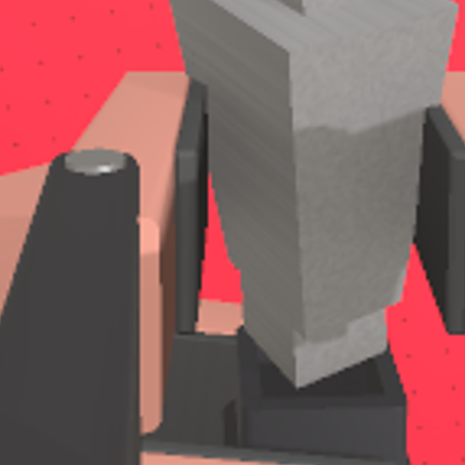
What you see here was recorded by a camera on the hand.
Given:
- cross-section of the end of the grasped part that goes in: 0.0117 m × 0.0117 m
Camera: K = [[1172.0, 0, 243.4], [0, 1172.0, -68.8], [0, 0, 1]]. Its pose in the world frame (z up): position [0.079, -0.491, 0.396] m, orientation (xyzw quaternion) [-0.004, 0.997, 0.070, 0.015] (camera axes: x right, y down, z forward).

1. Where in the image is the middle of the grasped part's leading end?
(313, 342)
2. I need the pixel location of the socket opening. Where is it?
(317, 363)
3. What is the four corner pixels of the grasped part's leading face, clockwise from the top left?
(247, 332), (328, 300), (382, 352), (297, 388)
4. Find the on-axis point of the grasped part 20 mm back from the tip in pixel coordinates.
(308, 187)
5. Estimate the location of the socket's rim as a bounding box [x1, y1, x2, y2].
[255, 331, 385, 398]
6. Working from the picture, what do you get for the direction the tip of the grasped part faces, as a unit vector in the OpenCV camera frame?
[0.05, 0.95, 0.32]
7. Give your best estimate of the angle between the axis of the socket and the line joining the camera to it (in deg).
59.5
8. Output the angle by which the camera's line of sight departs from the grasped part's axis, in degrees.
52.1
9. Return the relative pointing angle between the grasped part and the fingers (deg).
77.8
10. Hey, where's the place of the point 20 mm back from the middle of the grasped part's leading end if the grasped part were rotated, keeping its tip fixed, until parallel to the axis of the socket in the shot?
(316, 175)
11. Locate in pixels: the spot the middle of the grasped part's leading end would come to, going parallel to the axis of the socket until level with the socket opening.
(313, 362)
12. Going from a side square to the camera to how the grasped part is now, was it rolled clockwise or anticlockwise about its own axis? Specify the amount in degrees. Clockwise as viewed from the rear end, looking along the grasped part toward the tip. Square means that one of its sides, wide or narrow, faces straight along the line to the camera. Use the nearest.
30.8° anticlockwise
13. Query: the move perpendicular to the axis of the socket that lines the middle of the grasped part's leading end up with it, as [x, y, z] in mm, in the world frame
[-0.4, 0.0, 0.1]
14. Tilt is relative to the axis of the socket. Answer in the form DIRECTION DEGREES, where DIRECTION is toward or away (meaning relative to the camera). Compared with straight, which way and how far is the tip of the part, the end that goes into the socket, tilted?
away 8.3
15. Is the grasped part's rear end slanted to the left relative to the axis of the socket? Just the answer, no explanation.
yes
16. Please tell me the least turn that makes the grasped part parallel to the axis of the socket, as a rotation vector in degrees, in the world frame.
[8, 0, -3]
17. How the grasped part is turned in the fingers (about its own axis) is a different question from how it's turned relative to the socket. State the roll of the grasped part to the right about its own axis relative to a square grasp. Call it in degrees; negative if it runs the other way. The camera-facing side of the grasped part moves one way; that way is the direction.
+29.2
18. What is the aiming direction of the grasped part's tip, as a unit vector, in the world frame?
[-0.05, 0.98, -0.18]
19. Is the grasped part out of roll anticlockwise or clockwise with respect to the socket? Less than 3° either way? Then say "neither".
anticlockwise
